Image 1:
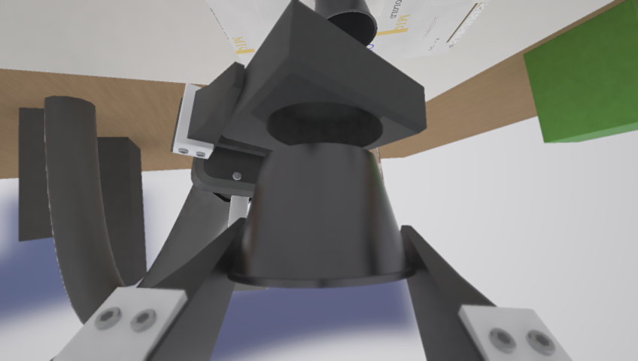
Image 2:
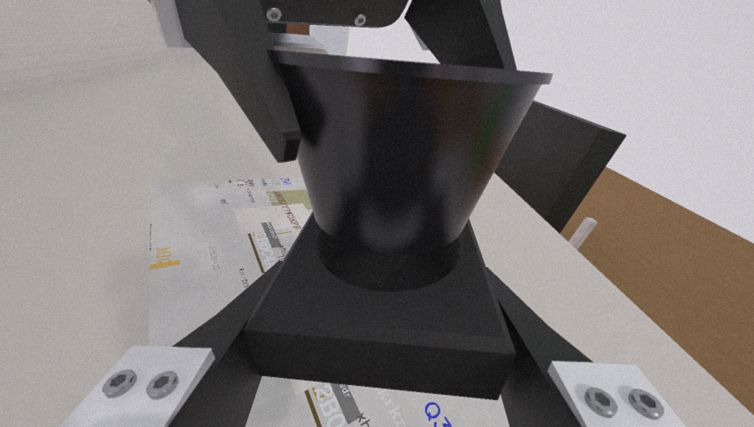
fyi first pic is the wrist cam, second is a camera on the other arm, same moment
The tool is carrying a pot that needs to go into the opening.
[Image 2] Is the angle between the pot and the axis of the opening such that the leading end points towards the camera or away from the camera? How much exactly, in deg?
Towards, 2.2 degrees

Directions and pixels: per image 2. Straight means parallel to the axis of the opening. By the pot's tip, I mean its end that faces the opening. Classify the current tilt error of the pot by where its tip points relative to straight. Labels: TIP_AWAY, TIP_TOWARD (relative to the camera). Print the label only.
TIP_TOWARD

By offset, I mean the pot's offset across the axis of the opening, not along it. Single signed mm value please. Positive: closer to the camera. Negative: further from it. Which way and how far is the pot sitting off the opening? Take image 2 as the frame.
2

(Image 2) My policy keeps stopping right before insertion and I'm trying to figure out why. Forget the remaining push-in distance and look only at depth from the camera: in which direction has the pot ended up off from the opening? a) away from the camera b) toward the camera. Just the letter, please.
b

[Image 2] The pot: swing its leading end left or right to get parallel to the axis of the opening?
Right
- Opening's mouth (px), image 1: [324, 132]
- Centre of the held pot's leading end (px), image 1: [319, 163]
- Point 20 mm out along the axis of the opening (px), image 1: [322, 177]
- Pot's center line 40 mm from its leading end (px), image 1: [321, 261]
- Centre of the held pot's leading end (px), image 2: [388, 209]
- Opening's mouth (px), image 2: [388, 239]
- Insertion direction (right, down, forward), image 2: [-0.01, 0.87, 0.49]
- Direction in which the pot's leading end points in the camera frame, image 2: [-0.07, 0.88, 0.46]
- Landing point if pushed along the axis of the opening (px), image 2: [387, 243]
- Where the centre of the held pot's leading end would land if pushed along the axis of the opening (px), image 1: [320, 134]
